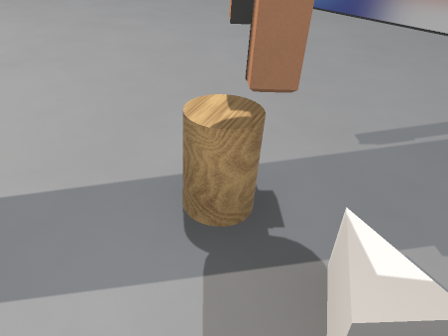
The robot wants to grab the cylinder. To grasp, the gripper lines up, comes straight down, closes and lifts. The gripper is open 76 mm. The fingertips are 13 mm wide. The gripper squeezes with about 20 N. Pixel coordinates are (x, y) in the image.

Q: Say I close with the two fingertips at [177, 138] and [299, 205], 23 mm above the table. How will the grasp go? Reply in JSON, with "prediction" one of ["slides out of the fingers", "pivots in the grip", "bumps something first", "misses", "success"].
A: {"prediction": "success"}
